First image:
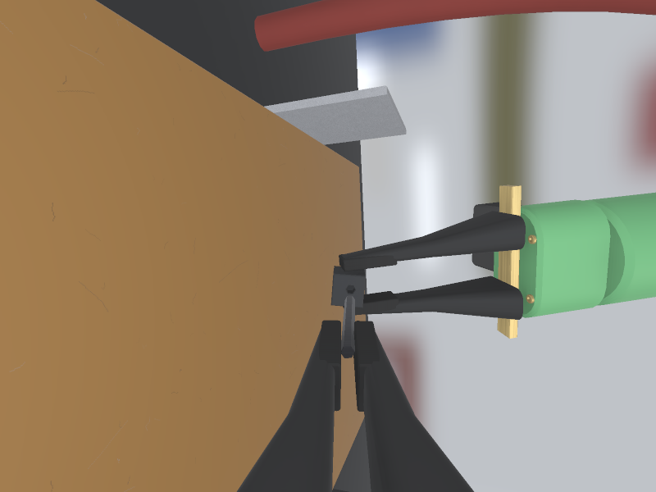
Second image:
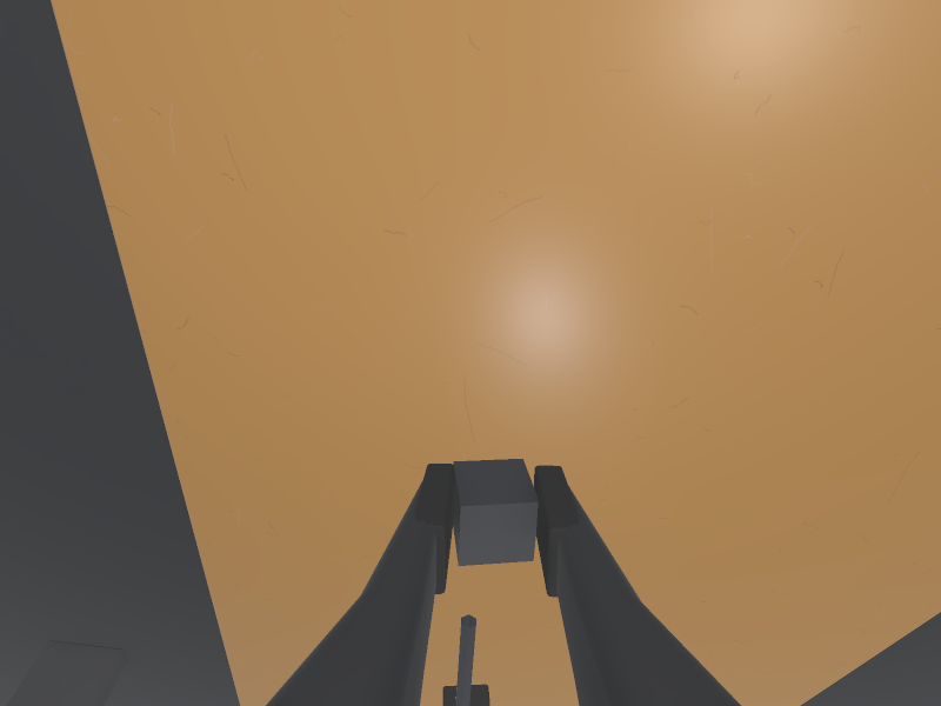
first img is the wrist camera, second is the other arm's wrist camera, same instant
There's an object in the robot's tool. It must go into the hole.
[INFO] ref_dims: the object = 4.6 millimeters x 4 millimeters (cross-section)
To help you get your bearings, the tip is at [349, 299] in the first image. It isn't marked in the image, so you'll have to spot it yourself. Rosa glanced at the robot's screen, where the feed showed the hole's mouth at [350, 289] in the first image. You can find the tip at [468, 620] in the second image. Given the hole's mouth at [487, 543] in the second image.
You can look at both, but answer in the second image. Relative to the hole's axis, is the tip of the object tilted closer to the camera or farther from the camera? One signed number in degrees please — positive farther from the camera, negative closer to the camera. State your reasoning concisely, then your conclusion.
Tip at [468, 620]
30 mm back along its center line: [463, 695]
If it were straight, that would be at [465, 698]
The difference has a component of 2.4 px farther from the camera
At about 3.49 px/mm, that's 2.4 / 3.49 = 0.7 mm
Its rear end leans asin(0.7 / 30) = 1° that way, so its tip points closer to the camera
Answer: -1

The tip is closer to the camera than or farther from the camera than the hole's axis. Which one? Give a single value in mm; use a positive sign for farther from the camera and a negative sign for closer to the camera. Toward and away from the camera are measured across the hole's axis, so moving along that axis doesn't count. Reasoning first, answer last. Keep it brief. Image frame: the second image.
The second image: tip at [468, 620], hole at [487, 543]
The first image: tip at [349, 299], hole at [350, 289]
Let g be the gap along the axis, d the offset away from the second image's camera, and s the offset to the right in the second image
s ≈ -3.7 mm
In the second image it looks 19.4 mm out along the axis: 0.74 g - 0.67 d - 0.01 s = 19.4
In the first image it looks -0.4 mm across the axis (right is positive): -1.0 d + 0.06 s = -0.4
Solving: g = 26.3 mm, d = 0.2 mm
Answer: 0.2

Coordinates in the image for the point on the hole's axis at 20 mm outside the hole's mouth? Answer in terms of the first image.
[351, 302]

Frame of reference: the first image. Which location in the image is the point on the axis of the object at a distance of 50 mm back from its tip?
[347, 350]

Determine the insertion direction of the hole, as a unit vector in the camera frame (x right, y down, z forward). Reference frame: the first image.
[0.05, -0.19, 0.98]

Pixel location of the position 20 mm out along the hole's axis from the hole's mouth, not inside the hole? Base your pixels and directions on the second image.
[483, 604]

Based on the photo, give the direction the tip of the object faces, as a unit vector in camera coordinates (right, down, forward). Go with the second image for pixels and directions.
[0.05, -0.91, -0.40]

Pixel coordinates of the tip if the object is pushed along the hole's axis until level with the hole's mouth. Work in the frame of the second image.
[472, 541]

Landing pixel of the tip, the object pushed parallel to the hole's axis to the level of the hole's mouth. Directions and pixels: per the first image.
[349, 282]
